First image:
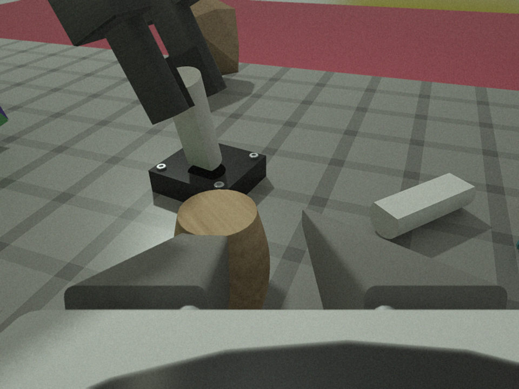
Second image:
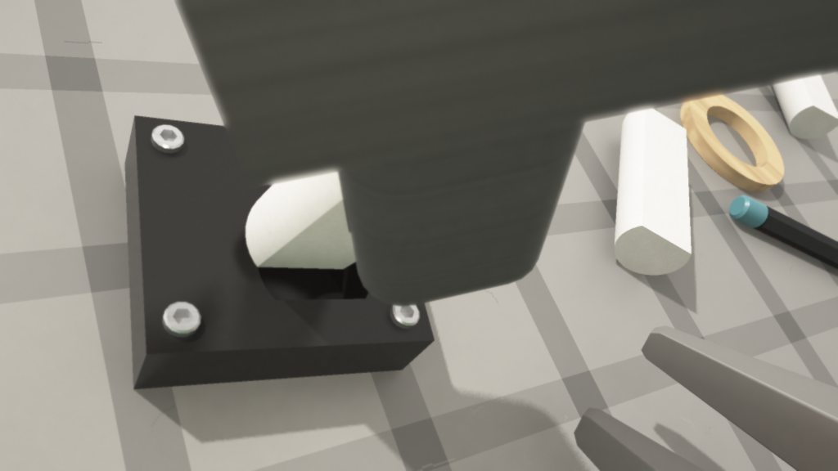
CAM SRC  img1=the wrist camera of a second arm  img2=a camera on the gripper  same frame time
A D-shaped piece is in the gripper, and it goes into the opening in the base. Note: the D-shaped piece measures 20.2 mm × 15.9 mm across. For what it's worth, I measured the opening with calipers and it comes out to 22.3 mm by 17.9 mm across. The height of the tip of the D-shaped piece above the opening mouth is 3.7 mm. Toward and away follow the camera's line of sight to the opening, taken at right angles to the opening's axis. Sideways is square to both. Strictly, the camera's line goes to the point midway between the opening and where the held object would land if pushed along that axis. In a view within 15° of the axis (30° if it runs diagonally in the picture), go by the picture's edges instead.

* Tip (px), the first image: (204,160)
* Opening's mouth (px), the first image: (206,170)
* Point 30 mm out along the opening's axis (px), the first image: (201,123)
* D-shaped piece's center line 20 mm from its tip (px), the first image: (197,134)
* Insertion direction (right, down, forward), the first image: [0.02, 0.83, 0.56]
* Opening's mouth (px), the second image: (316,267)
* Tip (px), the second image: (299,237)
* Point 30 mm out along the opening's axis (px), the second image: (379,172)
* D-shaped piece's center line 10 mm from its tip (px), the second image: (321,220)
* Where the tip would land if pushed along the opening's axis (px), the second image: (293,248)
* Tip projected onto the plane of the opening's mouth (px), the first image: (205,166)
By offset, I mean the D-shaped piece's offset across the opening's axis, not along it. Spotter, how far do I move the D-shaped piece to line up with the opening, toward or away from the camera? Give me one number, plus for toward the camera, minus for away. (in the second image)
+1.1 mm
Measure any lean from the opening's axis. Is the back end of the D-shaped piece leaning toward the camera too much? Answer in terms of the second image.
Yes
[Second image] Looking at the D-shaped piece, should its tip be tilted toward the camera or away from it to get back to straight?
toward
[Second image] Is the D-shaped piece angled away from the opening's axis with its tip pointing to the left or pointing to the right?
Left
